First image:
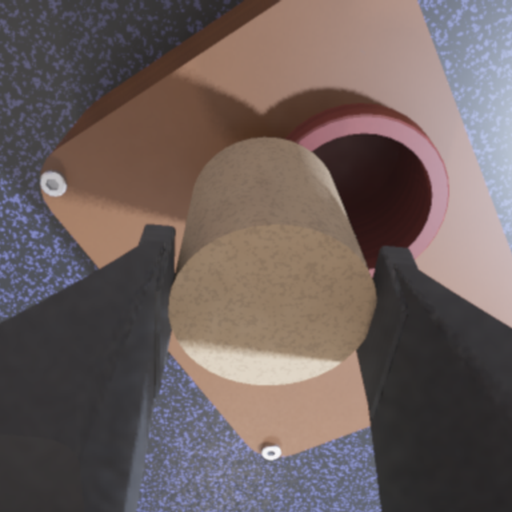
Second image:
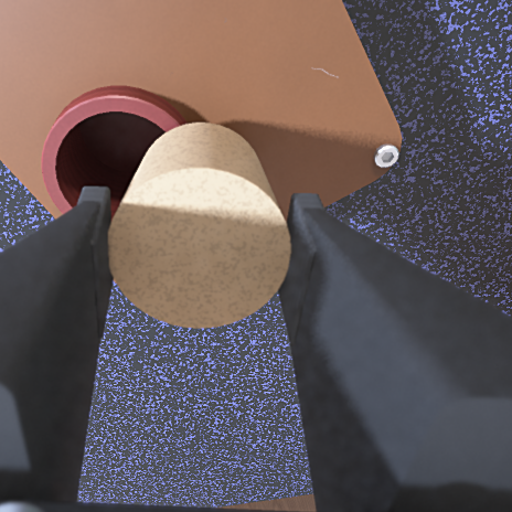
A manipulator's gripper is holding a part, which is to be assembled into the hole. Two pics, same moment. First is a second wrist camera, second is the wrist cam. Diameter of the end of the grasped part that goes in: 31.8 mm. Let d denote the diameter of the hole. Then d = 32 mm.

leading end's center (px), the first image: (263,206)
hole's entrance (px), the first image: (355,207)
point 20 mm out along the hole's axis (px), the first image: (370,254)
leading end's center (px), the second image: (200,184)
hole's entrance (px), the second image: (119,175)
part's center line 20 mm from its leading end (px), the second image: (198,220)
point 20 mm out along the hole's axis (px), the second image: (110,215)
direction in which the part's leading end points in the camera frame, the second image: [0.08, -0.51, 0.86]
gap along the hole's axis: 3.8 mm
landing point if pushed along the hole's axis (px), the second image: (199,177)
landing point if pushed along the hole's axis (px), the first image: (263,199)

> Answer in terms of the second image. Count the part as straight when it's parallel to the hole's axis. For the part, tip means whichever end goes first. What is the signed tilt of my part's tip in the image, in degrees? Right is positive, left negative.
3°

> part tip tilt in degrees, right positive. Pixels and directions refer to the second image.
3

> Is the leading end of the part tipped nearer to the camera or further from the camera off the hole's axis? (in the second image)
further

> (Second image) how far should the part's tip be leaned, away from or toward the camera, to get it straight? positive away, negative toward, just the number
-5°
